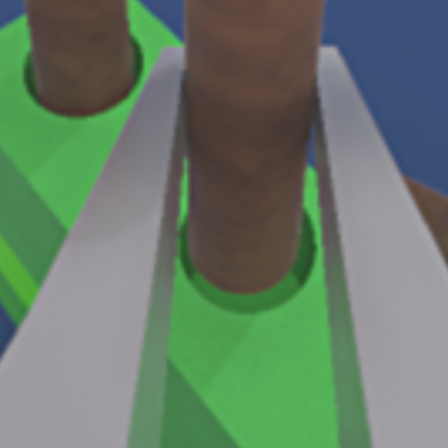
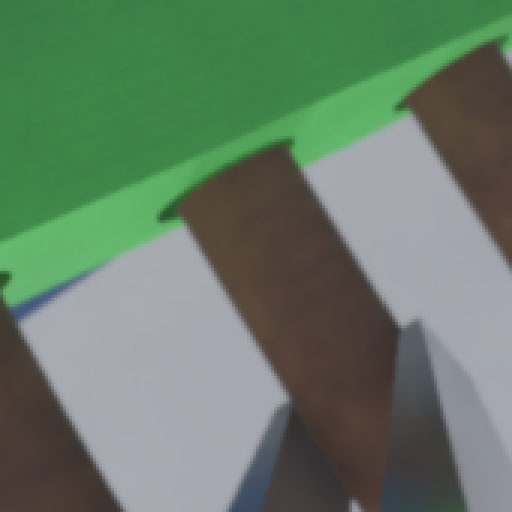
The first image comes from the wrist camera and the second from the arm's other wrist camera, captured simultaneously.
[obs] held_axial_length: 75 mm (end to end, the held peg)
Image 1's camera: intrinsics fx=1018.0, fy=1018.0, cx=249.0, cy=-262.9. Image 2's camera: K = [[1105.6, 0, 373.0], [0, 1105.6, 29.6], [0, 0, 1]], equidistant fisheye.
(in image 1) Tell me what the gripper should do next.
It's lined up and straight, so slide it straight in.
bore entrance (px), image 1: (247, 241)
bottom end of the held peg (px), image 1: (243, 237)
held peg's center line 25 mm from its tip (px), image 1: (247, 147)
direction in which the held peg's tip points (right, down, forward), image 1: [-0.03, 0.81, 0.59]
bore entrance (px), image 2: (226, 180)
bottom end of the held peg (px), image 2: (232, 179)
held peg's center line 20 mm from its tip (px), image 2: (309, 305)
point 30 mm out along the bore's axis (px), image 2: (342, 371)
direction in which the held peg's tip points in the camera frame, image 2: [-0.53, -0.82, 0.22]
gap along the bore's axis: 0.2 mm
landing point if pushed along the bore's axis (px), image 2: (231, 178)
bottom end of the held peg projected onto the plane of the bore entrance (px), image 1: (243, 238)
